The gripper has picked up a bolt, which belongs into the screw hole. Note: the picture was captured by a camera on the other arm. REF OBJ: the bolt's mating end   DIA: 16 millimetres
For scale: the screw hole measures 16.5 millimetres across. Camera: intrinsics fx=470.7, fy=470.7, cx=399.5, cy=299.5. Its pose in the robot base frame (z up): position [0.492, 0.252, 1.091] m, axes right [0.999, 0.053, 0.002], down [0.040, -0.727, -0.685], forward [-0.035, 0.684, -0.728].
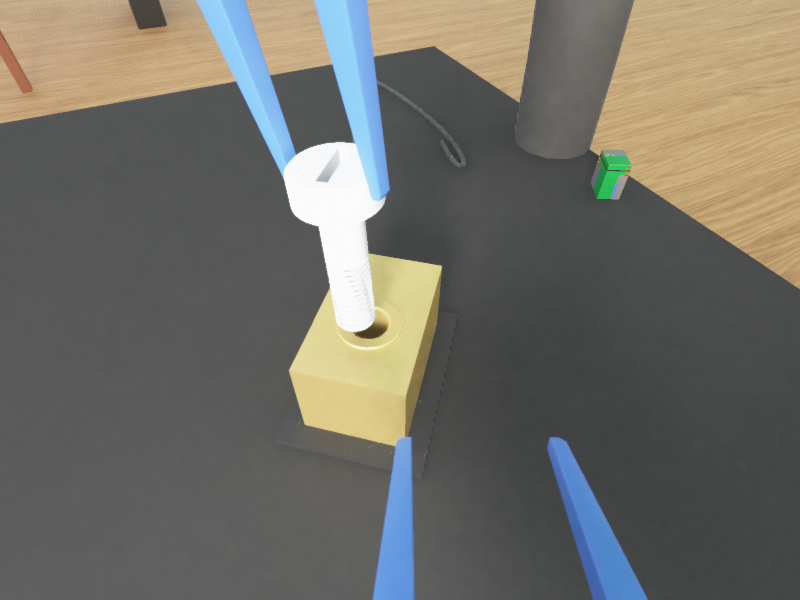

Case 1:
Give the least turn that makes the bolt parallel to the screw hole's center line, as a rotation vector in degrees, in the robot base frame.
[1, 2, 0]
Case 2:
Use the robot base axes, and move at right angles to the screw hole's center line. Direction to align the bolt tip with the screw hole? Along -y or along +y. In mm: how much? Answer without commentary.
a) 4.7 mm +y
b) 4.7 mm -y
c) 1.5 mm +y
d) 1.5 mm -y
a
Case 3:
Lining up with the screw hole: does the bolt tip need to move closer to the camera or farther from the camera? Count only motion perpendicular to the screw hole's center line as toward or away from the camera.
Farther
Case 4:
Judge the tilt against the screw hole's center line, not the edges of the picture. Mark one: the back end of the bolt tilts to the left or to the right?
left
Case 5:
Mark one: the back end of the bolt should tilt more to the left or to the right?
right
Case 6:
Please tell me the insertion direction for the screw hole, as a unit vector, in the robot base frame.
[0.00, 0.00, -1.00]
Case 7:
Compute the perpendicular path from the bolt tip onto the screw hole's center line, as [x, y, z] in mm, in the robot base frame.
[4.7, 4.7, 0.0]
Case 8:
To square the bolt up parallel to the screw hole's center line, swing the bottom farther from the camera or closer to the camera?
Farther
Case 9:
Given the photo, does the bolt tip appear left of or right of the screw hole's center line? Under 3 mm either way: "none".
Left
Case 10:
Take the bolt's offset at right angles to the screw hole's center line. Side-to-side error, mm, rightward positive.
-5.4 mm
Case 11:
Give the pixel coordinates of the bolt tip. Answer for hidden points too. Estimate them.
(355, 317)
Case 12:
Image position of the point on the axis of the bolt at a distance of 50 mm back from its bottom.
(340, 215)
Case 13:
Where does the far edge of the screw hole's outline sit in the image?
(367, 307)
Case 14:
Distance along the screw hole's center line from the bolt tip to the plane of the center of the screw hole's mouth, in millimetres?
7.8 mm
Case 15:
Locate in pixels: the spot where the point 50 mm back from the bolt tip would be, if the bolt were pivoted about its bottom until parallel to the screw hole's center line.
(345, 217)
